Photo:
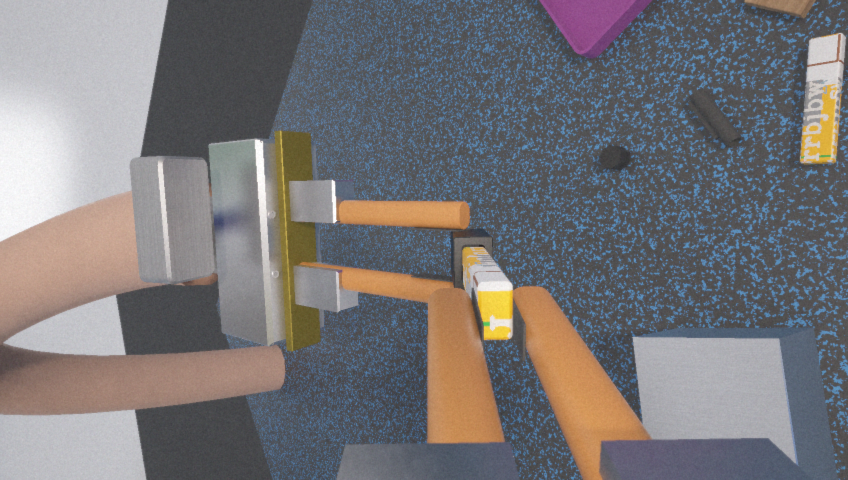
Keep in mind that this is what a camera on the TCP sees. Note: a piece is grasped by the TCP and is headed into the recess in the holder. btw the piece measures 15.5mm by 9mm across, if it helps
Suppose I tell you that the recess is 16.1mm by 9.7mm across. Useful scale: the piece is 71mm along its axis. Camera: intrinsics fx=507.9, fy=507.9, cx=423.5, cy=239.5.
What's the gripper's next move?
It's lined up and straight, so guide it straight in.

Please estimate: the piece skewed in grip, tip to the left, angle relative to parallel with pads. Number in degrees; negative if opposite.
-0.4
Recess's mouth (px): (473, 264)
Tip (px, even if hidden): (473, 265)
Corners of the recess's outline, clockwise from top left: (461, 244), (485, 244), (485, 283), (461, 284)
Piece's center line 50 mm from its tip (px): (487, 293)
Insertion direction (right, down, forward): [0.02, -0.12, 0.99]
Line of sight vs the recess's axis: 10.4°
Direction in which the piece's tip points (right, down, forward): [0.02, -0.12, 0.99]
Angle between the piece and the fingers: 6.4°

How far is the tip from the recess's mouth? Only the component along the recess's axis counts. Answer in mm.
Unclear from nearly end-on: probably 0 to 15 mm. A side view would help.
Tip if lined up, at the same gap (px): (473, 265)
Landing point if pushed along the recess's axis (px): (473, 265)
